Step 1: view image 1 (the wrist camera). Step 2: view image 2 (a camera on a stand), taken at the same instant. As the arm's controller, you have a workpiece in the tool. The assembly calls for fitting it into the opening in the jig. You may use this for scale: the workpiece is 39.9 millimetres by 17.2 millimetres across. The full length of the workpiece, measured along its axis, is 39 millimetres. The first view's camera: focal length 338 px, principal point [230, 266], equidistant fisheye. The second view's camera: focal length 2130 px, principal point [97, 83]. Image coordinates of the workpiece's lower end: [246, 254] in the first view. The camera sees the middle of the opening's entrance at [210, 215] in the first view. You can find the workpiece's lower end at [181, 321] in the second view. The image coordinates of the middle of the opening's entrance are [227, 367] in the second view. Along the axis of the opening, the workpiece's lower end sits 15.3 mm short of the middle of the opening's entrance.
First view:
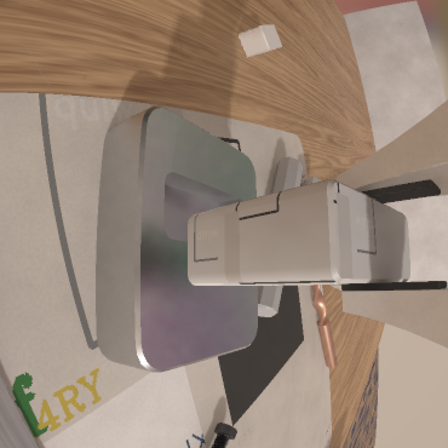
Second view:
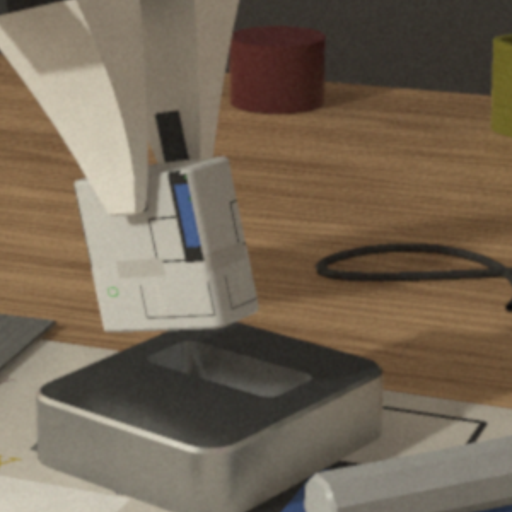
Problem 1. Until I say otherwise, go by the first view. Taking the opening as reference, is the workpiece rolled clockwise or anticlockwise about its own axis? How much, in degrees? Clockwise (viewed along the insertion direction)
0°
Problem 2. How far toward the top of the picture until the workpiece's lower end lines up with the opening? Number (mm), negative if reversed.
12.4
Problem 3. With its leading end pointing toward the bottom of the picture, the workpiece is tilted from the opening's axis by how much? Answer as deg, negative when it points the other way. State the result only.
3
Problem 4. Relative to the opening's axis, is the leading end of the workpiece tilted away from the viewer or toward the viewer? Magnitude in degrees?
away, 15°
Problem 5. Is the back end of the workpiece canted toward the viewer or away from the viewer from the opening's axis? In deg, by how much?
toward, 15°
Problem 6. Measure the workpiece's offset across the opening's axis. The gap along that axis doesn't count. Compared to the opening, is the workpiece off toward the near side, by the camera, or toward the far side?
Toward the near side, 6.7 mm.
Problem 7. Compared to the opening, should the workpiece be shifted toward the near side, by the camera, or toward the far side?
Toward the far side, 6.7 mm.
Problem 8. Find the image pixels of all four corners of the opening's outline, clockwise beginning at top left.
[165, 169], [243, 200], [244, 251], [163, 237]
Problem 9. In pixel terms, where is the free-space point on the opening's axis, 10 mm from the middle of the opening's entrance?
[237, 211]
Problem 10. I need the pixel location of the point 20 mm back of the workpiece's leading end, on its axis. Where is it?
[306, 247]
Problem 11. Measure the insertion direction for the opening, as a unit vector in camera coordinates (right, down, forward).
[-0.84, 0.04, 0.54]
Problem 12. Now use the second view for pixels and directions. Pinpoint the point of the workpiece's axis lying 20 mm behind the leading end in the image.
[164, 244]
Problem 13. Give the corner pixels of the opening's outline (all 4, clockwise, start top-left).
[141, 359], [187, 339], [316, 376], [271, 399]
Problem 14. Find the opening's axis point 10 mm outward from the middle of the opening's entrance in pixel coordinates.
[227, 330]
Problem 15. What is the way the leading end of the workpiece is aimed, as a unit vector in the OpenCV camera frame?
[0.21, 0.98, 0.06]
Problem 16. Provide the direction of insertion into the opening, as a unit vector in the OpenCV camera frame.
[0.01, 0.97, 0.24]
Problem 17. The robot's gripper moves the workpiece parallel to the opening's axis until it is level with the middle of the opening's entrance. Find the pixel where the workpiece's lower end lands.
[181, 379]
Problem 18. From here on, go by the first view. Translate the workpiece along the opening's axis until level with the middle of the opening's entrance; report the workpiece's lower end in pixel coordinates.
[202, 257]
